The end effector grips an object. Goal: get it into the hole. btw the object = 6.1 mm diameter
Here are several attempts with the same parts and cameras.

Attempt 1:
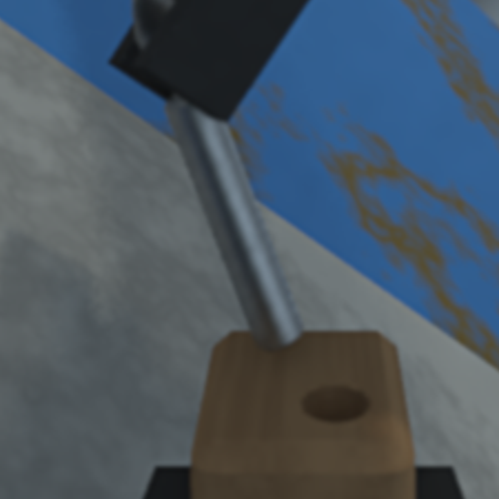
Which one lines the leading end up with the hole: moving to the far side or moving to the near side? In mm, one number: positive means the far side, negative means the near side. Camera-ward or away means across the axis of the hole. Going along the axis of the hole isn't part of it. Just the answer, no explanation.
-11.2
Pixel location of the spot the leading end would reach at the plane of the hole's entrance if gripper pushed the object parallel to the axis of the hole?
(281, 350)
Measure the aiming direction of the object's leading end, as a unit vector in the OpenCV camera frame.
[0.33, 0.93, 0.18]
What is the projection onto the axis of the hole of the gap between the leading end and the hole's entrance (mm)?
1.4

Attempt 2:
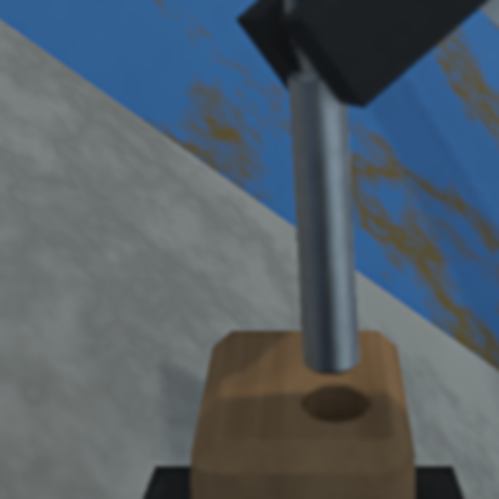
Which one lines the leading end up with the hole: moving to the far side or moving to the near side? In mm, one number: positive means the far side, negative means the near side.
0.0
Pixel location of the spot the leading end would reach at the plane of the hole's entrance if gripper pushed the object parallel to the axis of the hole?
(331, 402)
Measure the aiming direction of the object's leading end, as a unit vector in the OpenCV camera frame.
[0.05, 0.99, 0.10]
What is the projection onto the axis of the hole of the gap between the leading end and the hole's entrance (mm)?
4.3

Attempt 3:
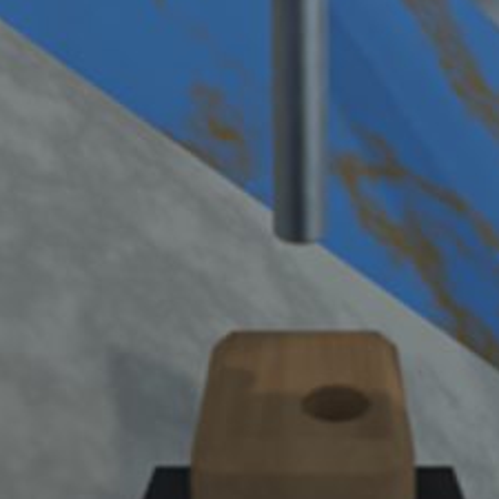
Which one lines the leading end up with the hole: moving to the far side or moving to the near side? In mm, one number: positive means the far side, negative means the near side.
-7.4
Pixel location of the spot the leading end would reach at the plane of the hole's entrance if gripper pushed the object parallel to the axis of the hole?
(300, 366)
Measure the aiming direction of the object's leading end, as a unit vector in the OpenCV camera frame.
[0.00, 0.98, 0.21]
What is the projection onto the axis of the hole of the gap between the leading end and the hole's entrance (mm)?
16.1

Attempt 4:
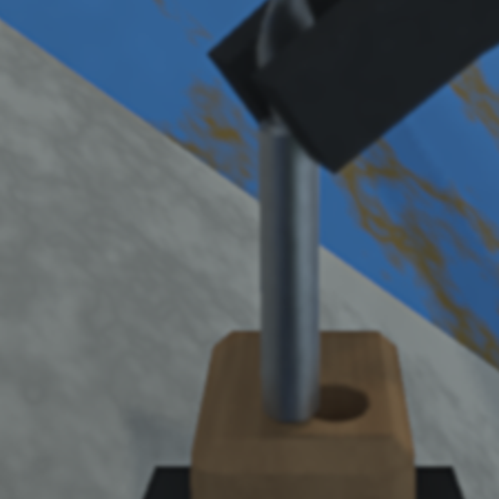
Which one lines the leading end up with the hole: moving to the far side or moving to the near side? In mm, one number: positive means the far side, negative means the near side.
2.4
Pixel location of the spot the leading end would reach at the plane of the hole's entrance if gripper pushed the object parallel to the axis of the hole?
(290, 414)
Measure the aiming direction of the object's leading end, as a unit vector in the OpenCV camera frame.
[0.00, 0.98, 0.21]
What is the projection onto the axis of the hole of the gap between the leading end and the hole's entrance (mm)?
0.5

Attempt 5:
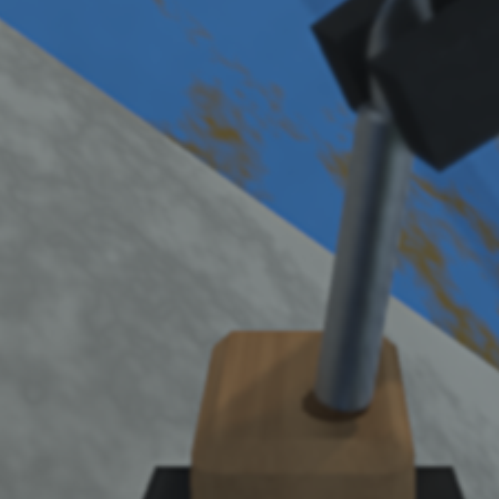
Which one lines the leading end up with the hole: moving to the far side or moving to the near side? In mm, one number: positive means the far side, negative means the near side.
3.9
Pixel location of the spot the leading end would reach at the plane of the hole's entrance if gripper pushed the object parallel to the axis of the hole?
(341, 422)
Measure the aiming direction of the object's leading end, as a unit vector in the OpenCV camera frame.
[-0.14, 0.96, 0.26]
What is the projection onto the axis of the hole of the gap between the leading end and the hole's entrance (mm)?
2.9

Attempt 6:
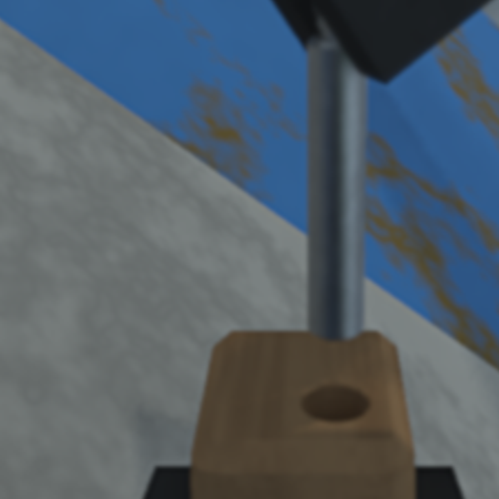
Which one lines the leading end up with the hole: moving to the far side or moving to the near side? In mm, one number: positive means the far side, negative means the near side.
0.0
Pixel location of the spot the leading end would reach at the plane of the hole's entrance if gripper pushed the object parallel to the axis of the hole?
(335, 401)
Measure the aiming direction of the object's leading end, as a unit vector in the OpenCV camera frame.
[0.00, 0.98, 0.21]
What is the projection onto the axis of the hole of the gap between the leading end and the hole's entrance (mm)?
8.4

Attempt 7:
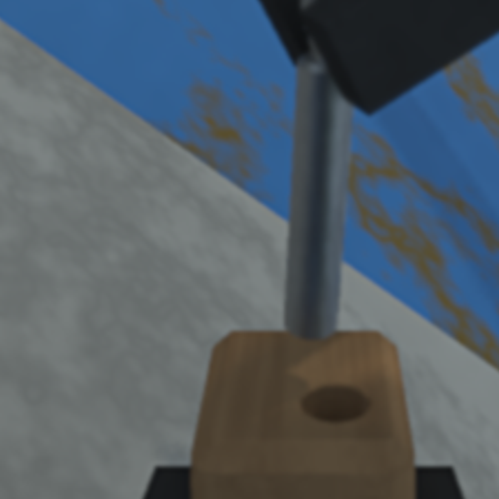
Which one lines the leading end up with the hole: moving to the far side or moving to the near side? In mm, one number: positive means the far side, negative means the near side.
-4.4
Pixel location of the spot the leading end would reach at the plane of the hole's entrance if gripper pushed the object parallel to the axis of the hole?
(310, 380)
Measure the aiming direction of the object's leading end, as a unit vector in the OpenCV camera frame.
[-0.06, 0.94, 0.33]
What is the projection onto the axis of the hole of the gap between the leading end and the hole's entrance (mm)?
6.5

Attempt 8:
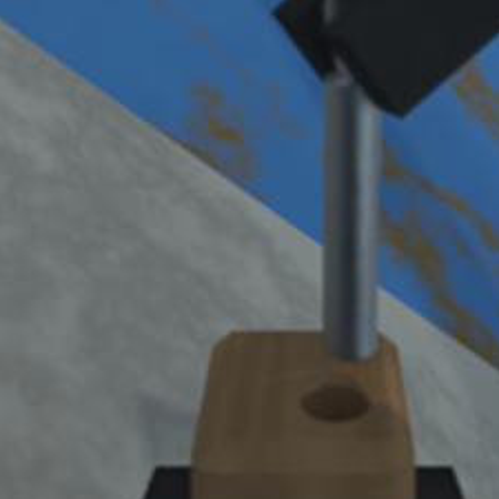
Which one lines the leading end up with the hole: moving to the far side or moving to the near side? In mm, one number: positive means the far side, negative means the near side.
-4.2
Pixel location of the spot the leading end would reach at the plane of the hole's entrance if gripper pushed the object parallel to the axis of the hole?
(349, 381)
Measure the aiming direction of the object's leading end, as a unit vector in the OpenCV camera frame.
[0.00, 0.98, 0.21]
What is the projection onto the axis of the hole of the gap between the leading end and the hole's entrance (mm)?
3.8
